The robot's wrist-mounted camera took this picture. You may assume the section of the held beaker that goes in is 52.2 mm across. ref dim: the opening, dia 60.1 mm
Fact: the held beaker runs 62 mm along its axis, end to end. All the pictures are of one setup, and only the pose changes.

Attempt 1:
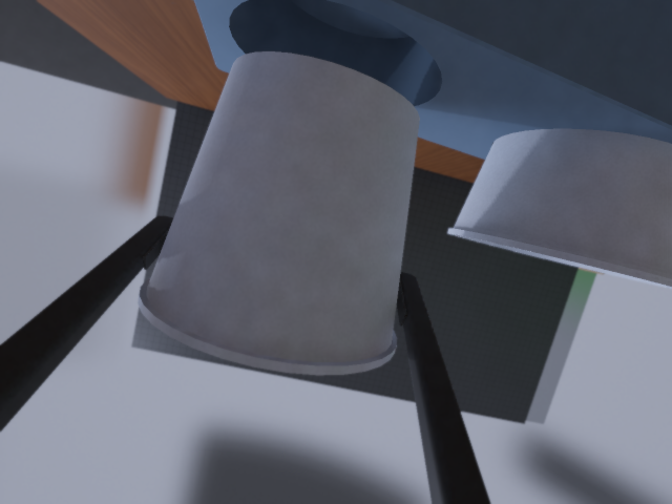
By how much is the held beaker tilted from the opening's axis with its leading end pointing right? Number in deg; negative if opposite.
0.4
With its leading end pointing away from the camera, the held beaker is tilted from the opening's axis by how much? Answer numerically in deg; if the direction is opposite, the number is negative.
0.3
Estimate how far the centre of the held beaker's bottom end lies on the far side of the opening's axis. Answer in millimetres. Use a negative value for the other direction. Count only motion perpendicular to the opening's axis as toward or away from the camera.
-3.4
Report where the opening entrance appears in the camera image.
(336, 67)
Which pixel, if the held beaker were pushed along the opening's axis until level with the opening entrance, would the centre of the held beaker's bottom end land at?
(337, 62)

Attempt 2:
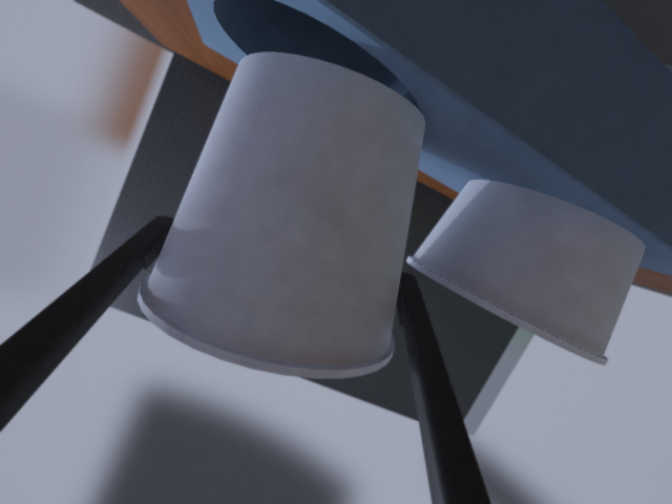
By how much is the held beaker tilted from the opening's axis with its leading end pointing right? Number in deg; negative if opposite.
-9.2
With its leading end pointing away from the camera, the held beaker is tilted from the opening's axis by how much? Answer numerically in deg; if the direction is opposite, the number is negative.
2.5
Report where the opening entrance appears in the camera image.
(321, 77)
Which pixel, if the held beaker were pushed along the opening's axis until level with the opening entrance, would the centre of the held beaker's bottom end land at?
(340, 88)

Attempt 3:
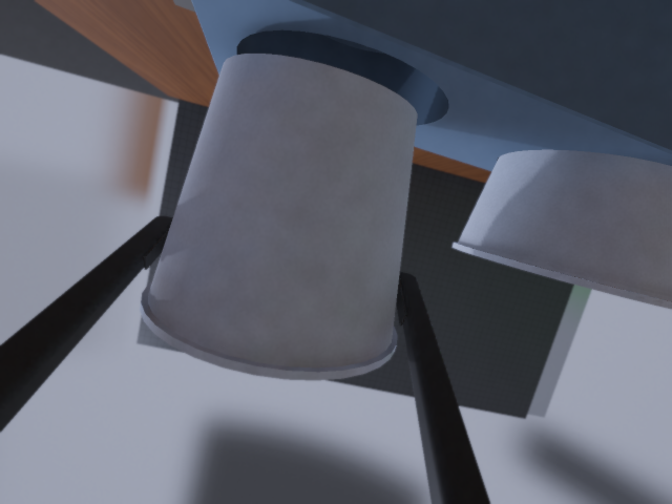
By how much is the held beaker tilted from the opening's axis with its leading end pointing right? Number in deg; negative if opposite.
-1.1
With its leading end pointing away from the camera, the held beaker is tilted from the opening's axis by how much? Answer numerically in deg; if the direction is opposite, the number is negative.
-1.7
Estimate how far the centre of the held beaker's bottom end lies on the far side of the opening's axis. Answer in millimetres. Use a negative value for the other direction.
-5.2
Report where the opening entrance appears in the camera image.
(343, 90)
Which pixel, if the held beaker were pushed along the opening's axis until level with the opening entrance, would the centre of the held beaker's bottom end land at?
(327, 79)

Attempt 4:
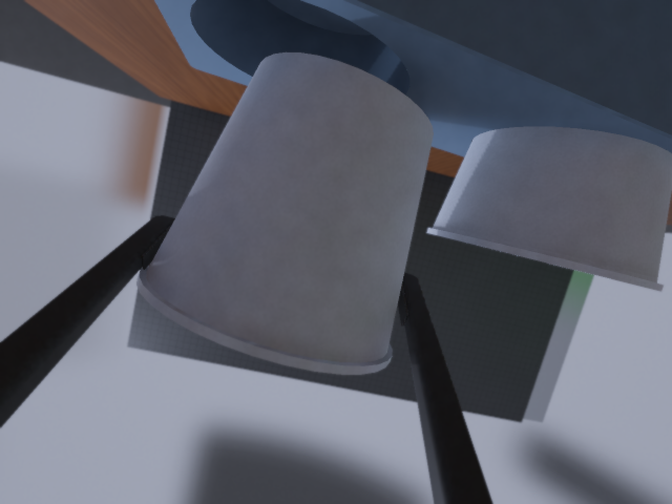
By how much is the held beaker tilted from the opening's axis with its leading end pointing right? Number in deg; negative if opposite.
6.7
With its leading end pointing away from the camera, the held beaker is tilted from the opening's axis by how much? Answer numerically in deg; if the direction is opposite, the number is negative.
3.9
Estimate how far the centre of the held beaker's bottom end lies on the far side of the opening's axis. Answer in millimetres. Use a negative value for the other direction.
0.0
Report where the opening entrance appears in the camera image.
(304, 64)
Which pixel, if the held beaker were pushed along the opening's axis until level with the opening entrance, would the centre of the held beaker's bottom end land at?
(353, 79)

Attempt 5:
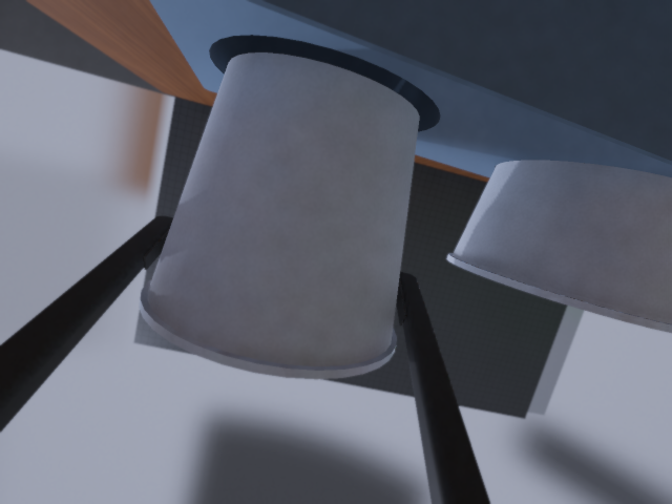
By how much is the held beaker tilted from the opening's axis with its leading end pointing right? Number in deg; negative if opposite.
-0.1
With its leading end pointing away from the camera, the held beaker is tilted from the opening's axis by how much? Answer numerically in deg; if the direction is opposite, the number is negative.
0.1
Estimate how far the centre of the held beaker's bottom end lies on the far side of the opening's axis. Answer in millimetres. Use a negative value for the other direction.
2.9
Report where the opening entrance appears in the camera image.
(327, 97)
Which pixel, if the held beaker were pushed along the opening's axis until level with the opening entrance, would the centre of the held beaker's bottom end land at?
(326, 99)

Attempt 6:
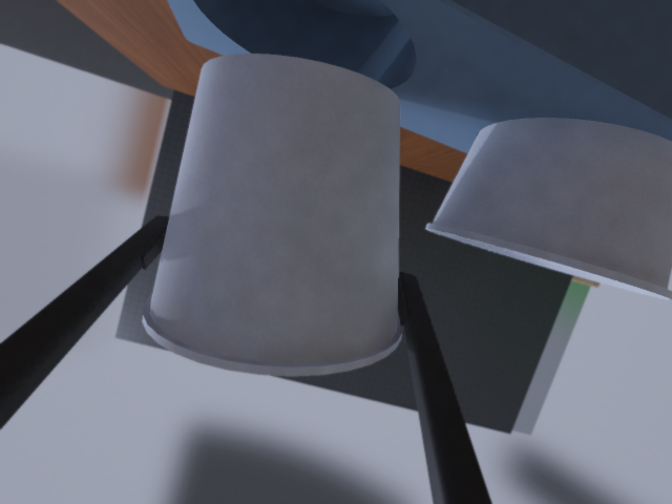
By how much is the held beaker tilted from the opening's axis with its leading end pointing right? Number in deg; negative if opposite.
-9.9
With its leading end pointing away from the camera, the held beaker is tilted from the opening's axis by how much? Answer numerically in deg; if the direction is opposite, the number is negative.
-1.3
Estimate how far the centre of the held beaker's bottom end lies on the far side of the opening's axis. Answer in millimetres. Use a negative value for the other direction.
0.8
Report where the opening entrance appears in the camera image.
(304, 37)
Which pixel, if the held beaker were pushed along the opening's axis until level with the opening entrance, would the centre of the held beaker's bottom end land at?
(318, 45)

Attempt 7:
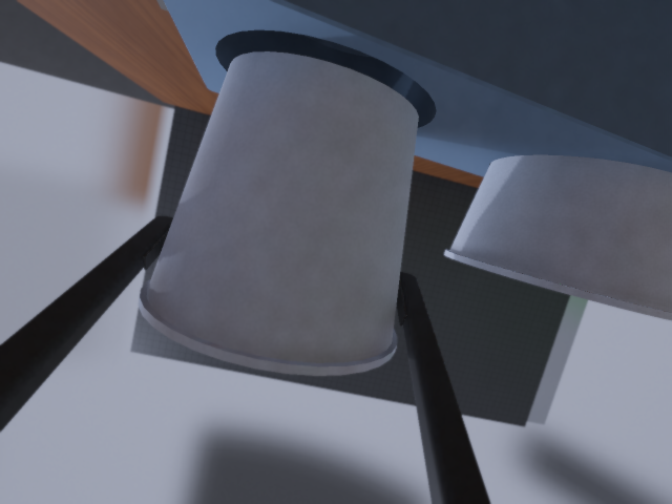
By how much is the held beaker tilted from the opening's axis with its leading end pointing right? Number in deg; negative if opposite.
0.0
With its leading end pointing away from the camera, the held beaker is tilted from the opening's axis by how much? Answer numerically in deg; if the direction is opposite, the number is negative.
0.0
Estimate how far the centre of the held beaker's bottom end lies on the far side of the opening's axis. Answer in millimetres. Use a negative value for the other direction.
0.0
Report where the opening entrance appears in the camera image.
(327, 94)
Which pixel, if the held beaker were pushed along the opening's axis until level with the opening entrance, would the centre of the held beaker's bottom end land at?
(327, 94)

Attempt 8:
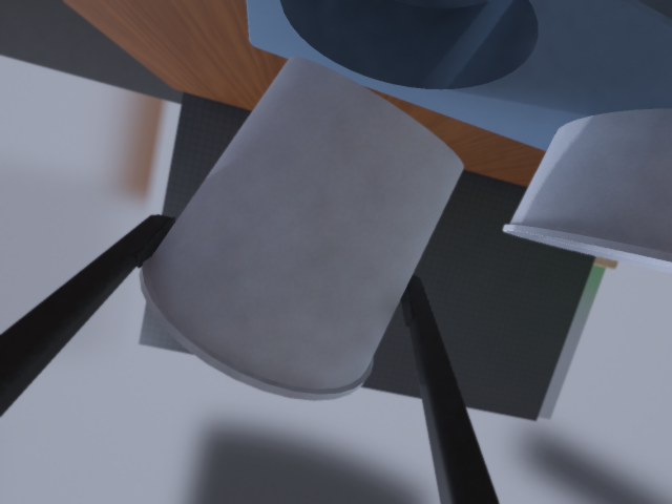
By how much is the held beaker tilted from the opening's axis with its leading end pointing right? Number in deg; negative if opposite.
16.9
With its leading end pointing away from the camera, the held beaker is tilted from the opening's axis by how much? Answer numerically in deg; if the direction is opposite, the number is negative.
-6.3
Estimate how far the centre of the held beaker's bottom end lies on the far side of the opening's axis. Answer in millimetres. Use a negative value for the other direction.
4.4
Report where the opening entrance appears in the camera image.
(400, 36)
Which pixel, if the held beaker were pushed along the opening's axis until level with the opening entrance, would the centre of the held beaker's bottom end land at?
(395, 44)
